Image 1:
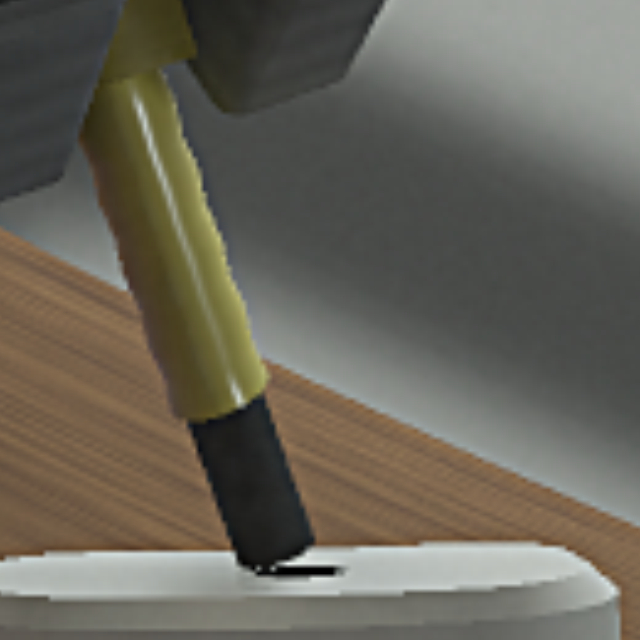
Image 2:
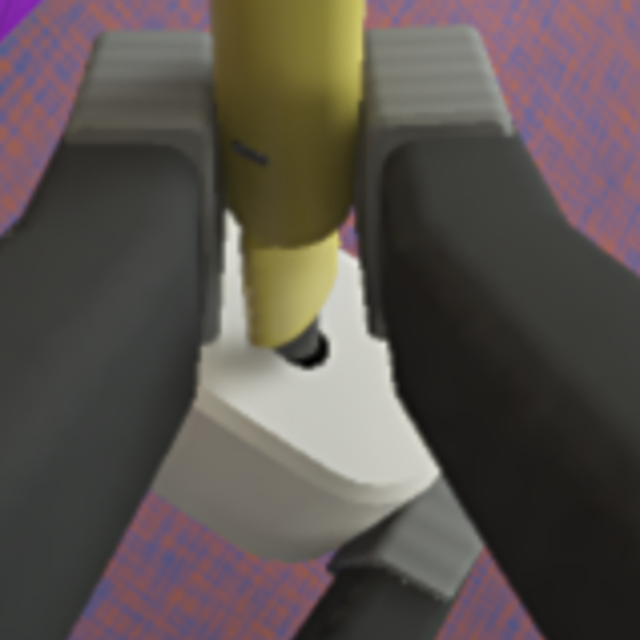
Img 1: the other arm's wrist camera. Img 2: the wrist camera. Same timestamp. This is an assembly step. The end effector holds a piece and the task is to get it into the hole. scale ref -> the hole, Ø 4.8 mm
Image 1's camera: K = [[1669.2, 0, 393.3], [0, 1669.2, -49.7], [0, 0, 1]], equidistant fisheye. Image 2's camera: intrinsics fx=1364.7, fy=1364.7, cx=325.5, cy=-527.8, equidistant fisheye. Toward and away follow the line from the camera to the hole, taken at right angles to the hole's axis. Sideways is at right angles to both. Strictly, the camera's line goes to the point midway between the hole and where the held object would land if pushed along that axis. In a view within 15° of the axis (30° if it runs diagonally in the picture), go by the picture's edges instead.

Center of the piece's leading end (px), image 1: x=277, y=553
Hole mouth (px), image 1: x=300, y=571
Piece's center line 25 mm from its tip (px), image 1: x=118, y=95
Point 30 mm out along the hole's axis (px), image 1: x=285, y=8
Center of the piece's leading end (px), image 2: x=293, y=338
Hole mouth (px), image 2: x=304, y=345
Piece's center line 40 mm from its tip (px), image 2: x=287, y=82
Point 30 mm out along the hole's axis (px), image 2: x=454, y=179
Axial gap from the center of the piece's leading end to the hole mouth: 1 mm
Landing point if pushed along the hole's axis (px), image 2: x=289, y=343
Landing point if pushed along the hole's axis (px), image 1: x=278, y=573
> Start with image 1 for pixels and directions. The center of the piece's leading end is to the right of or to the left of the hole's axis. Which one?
Left
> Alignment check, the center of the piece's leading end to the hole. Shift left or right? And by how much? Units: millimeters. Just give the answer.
Right, 1 mm
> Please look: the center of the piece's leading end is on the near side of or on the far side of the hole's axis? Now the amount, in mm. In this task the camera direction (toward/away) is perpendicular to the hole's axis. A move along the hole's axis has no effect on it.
Near side, 1 mm
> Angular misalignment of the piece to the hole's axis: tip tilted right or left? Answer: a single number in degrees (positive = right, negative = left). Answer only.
17.1
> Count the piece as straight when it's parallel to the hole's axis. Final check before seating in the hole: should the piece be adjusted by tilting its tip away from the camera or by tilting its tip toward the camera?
It should be adjusted by tilting its tip 11.4° toward the camera.
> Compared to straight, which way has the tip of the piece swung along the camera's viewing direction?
Away from the camera
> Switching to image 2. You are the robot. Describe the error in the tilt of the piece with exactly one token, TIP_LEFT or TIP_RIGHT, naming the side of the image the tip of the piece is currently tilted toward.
TIP_RIGHT
